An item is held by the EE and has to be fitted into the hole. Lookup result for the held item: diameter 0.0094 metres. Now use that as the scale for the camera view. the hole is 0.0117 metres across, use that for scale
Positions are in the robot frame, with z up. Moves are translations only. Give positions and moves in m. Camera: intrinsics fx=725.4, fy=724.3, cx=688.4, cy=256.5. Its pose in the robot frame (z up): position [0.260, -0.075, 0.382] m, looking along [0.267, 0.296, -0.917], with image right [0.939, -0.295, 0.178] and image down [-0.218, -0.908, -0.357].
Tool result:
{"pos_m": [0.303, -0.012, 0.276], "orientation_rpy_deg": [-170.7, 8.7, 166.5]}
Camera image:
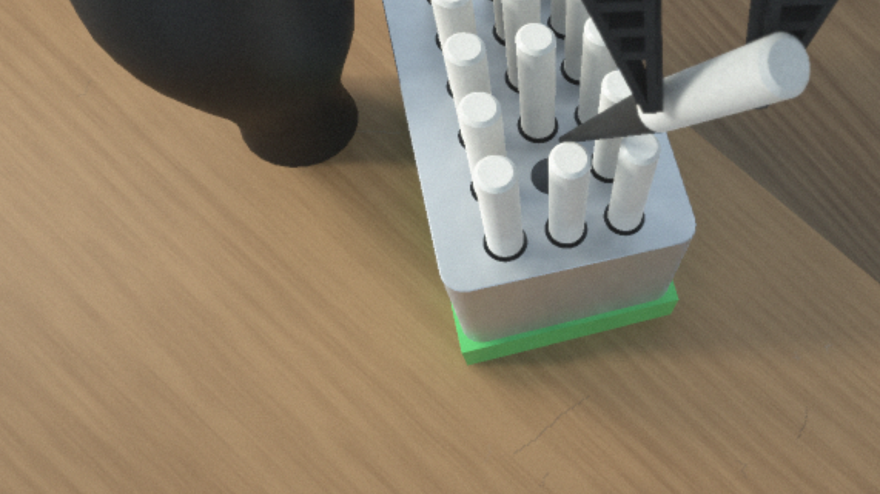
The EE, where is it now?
[0.303, -0.012, 0.276]
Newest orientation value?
[-170.7, 8.7, 166.5]
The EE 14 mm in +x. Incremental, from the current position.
[0.014, 0.000, 0.000]
